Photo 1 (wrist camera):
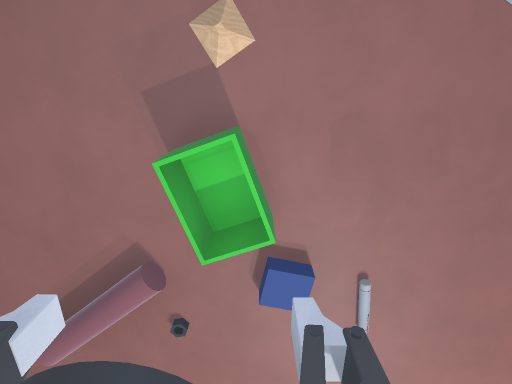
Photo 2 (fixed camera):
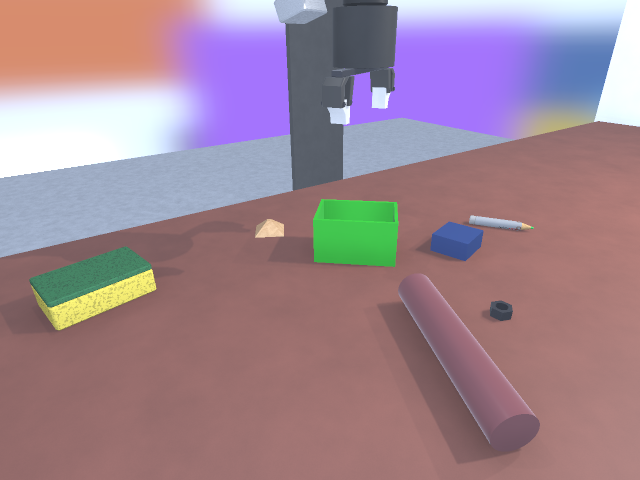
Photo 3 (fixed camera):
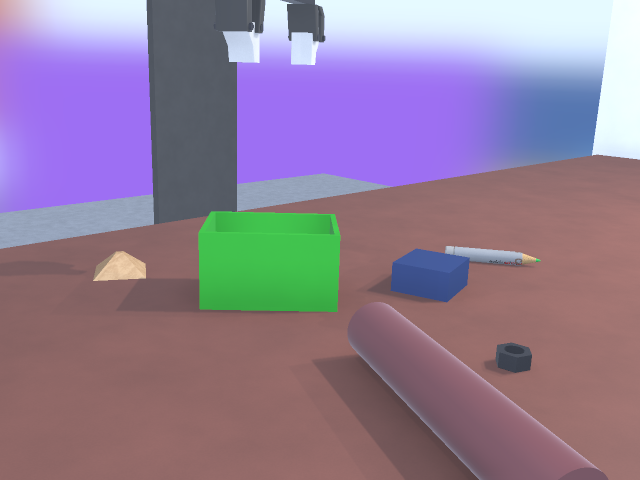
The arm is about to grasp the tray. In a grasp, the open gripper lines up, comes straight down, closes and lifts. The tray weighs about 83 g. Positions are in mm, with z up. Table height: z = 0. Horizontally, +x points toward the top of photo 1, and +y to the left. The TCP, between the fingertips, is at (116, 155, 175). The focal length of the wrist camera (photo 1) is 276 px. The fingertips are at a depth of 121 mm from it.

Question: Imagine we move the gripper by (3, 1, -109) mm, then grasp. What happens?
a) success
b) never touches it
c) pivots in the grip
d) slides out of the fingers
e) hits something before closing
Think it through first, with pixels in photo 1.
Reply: Open fingertips: (149, 208) and (274, 209)
Their height above the table: 66 mm
Way in: clear.
Between the pads: nothing. They close 8 mm short of it.
Answer: b

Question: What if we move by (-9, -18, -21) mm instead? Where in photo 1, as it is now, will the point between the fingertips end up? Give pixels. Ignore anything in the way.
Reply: (223, 296)

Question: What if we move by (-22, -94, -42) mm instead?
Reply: (354, 290)
